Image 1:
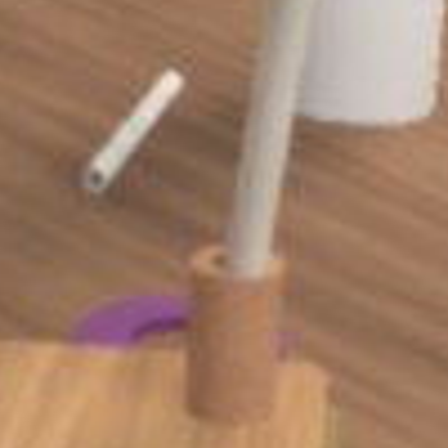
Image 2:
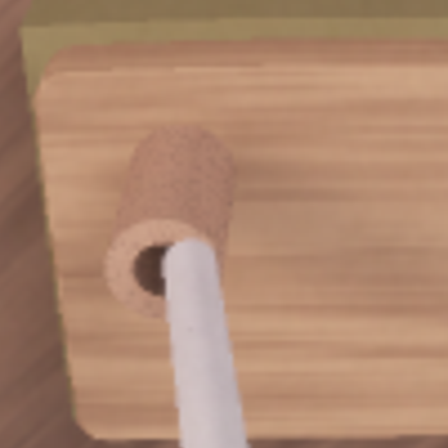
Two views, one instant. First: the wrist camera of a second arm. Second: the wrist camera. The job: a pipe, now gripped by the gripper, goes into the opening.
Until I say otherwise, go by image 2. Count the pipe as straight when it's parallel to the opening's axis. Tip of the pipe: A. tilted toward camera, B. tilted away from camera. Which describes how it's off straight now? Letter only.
B
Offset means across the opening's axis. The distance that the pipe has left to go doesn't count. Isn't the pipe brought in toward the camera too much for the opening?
Yes
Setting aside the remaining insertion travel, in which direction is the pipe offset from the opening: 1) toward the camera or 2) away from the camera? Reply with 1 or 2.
1
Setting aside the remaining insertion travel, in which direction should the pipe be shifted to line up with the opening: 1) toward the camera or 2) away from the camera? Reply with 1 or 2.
2
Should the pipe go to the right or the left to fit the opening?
It should go to the left.
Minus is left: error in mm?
3.6 mm
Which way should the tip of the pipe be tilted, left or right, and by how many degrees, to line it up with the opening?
Right, 7.1 degrees
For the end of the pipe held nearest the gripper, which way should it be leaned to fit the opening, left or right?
left
